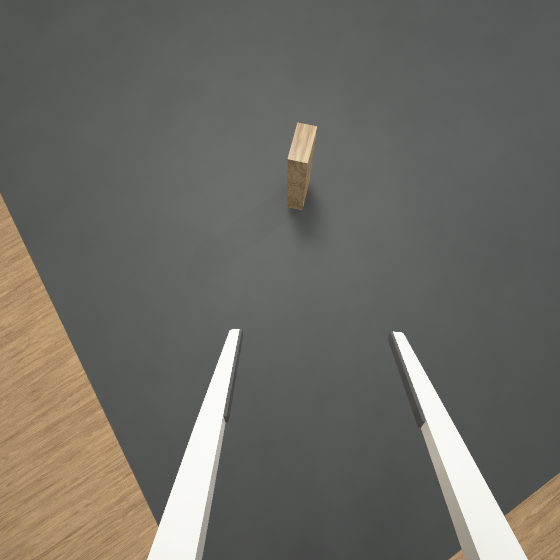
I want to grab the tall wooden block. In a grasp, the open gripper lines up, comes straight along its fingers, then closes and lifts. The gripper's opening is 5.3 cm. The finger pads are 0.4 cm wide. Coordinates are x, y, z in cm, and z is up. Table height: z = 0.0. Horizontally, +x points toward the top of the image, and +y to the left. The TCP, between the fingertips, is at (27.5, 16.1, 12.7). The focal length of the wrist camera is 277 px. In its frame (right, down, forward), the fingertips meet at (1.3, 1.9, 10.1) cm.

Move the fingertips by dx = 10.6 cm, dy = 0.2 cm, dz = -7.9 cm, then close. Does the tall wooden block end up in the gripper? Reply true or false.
false
